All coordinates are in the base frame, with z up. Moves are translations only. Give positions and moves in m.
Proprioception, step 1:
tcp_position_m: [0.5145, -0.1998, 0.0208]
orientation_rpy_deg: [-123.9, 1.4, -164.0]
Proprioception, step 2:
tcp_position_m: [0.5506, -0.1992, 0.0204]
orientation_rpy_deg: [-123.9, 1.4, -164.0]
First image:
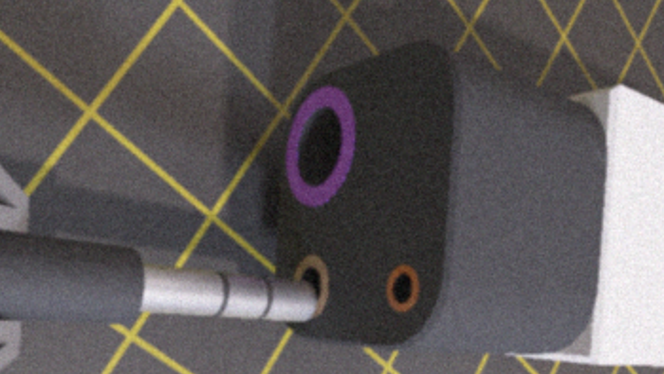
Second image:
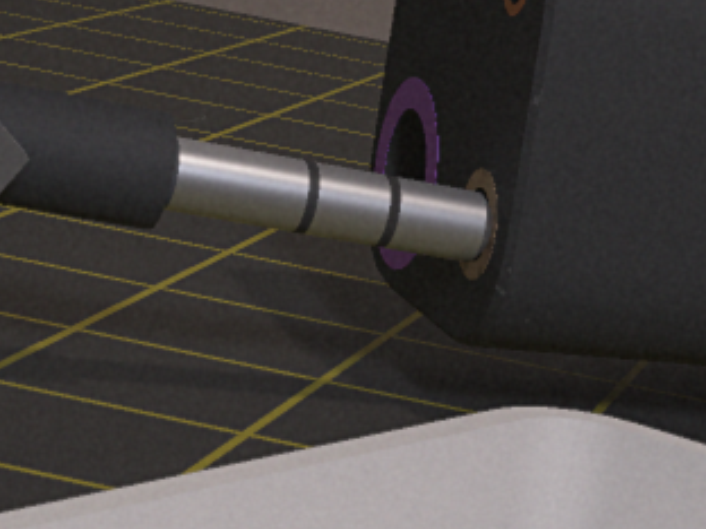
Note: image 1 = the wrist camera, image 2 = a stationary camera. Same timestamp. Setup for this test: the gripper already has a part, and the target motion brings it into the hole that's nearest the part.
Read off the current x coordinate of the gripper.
0.5506
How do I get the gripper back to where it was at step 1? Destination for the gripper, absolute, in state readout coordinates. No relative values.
[0.5145, -0.1998, 0.0208]
